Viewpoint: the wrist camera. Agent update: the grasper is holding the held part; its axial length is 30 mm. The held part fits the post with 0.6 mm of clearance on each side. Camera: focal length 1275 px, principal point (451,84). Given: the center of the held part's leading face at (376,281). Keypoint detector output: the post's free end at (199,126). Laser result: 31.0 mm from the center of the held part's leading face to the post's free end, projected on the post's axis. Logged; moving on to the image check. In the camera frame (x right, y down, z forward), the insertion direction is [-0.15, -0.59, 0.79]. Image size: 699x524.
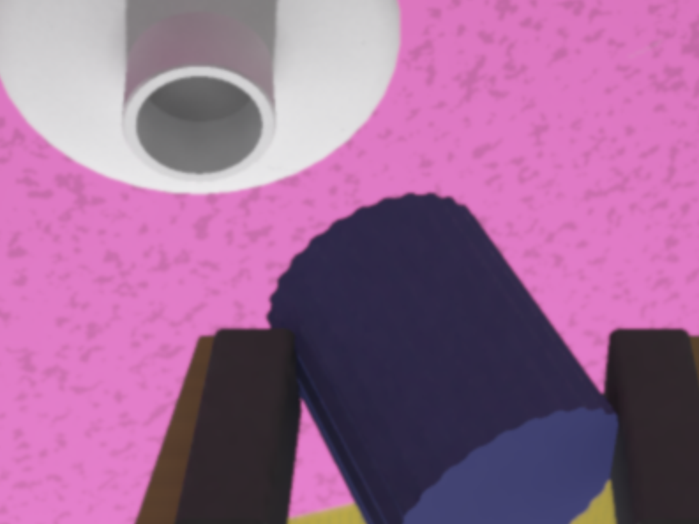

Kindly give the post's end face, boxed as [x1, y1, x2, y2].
[121, 64, 276, 184]
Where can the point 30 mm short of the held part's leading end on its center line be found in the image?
(511,501)
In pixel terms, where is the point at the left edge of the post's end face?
(121,131)
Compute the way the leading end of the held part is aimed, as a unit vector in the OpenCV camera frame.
[-0.46, -0.60, 0.65]
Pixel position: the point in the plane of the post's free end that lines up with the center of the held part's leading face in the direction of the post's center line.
(352,111)
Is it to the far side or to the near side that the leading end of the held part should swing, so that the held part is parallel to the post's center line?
far side
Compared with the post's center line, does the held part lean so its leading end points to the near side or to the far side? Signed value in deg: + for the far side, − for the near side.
-5
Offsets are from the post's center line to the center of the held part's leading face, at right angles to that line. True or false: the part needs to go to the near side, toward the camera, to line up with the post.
False
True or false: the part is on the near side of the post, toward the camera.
True
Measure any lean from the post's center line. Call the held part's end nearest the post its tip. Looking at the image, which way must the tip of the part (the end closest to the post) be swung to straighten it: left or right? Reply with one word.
right
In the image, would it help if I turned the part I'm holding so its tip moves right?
Yes
